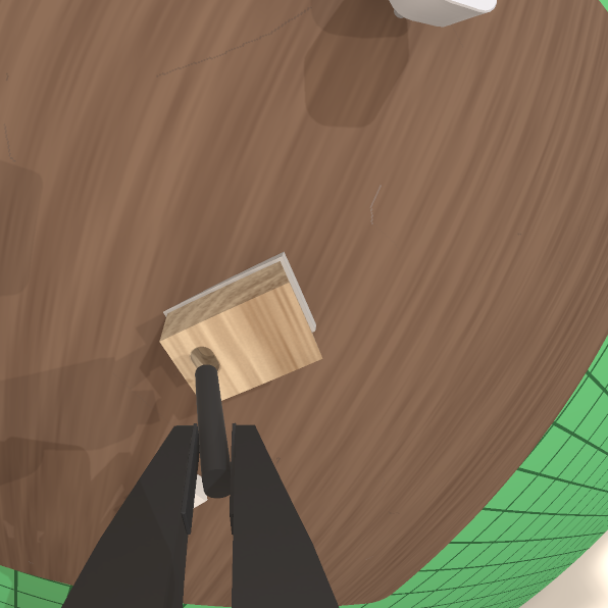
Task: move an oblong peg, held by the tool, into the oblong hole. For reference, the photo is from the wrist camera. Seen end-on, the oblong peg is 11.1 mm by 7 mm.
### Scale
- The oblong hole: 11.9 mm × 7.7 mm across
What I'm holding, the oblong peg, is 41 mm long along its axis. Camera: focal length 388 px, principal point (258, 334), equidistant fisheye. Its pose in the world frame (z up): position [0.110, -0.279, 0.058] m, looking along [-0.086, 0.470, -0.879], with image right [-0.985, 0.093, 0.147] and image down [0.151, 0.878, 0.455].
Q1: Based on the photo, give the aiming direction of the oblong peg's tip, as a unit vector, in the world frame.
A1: [0.01, -0.05, -1.00]

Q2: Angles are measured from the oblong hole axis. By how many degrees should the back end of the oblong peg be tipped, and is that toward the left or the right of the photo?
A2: 5°, toward the left.

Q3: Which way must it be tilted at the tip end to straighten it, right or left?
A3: right

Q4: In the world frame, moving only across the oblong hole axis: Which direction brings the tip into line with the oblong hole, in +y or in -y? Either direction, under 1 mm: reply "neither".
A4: neither

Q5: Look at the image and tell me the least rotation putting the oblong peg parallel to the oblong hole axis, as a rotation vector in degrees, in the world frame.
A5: [2, 5, 0]

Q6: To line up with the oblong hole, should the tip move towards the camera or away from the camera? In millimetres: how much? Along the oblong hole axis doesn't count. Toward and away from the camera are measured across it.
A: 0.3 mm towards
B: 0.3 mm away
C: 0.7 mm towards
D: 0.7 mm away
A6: D

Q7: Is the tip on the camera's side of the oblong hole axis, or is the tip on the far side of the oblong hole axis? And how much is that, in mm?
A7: camera's side, 0.7 mm

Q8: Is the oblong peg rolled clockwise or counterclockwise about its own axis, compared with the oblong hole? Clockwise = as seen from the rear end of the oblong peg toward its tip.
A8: clockwise

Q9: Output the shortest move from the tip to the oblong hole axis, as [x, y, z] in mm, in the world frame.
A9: [1.1, 0.5, -0.1]

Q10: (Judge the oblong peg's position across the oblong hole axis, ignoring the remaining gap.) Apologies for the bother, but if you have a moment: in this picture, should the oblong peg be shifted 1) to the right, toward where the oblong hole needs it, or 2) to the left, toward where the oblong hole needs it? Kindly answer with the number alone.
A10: 2

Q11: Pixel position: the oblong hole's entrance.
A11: (204, 362)

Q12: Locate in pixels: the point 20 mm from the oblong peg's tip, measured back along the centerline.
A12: (211, 423)

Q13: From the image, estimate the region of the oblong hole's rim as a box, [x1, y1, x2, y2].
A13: [190, 347, 219, 376]

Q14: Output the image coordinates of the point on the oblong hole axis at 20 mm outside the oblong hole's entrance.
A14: (202, 400)

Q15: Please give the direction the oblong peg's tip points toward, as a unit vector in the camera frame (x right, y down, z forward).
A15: [-0.16, -0.50, 0.85]

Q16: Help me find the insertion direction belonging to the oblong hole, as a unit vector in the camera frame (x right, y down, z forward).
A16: [-0.08, -0.49, 0.87]

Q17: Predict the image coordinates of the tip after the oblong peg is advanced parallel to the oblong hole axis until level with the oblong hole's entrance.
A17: (207, 360)
